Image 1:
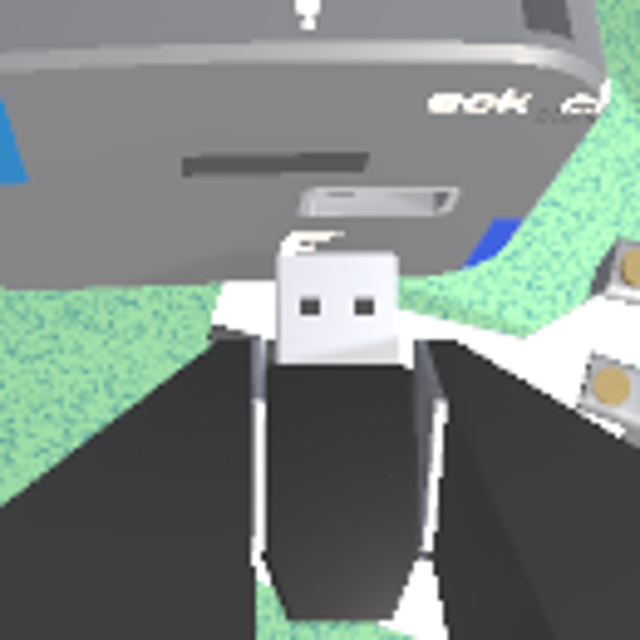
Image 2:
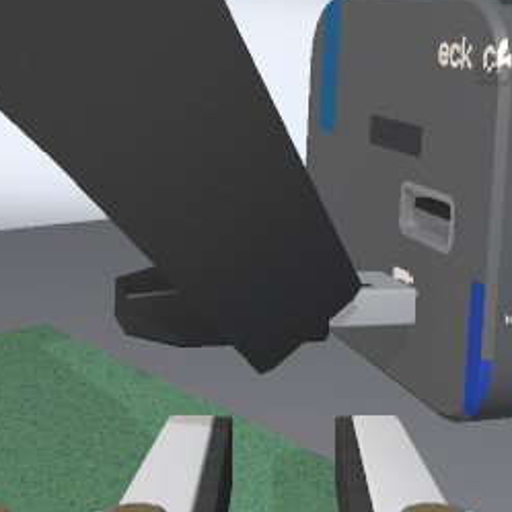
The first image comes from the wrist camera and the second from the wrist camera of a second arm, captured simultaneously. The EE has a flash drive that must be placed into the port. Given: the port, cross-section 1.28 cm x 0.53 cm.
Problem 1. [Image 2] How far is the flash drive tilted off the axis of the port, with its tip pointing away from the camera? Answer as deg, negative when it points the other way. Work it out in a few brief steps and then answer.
Tip at [398, 296]
30 mm back along its center line: [172, 303]
If it were straight, that would be at [175, 307]
The difference has a component of 2.8 px away from the camera
At about 2.01 px/mm, that's 2.8 / 2.01 = 1.4 mm
Its rear end leans asin(1.4 / 30) = 3° that way, so its tip points toward the camera
Answer: -3
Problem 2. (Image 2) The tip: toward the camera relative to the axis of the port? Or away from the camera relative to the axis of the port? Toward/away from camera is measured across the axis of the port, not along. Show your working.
Image 2: tip at [398, 296], port at [425, 215]
Image 1: tip at [334, 259], port at [378, 201]
Let g be the gap along the axis, d the offset away from image 2's camera, and s the offset downward in image 2
s ≈ 10.3 mm
In image 2 it looks 3.9 mm out along the axis: 0.89 g + 0.46 d - 0.02 s = 3.9
In image 1 it looks -5.0 mm across the axis (right is positive): -1.0 d + 0.06 s = -5.0
Solving: g = 1.7 mm, d = 5.6 mm
Answer: away
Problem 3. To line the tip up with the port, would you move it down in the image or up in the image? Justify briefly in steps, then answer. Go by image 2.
Tip at [398, 296], port at [425, 215]
Gap along the axis ≈ 1.7 mm
Pushed straight in, it lands at [410, 296]
Its miss has a component of 79.9 px down in the image
Scale that way ≈ 7.77 px/mm
Offset = 79.9 / 7.77 = 10.3 mm
Answer: up
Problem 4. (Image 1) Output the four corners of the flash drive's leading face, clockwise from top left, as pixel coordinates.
[276, 251], [395, 252], [390, 267], [275, 266]
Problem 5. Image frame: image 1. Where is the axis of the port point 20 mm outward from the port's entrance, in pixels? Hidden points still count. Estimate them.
[395, 410]
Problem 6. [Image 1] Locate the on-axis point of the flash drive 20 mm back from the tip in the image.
[338, 453]
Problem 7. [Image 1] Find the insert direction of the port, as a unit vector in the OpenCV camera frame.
[-0.05, -0.98, 0.18]
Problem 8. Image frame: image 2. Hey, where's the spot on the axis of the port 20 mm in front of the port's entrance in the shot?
[278, 218]
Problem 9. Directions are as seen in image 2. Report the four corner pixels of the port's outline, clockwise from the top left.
[404, 187], [451, 204], [448, 246], [402, 226]
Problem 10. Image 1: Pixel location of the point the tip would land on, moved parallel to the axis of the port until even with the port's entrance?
[333, 243]
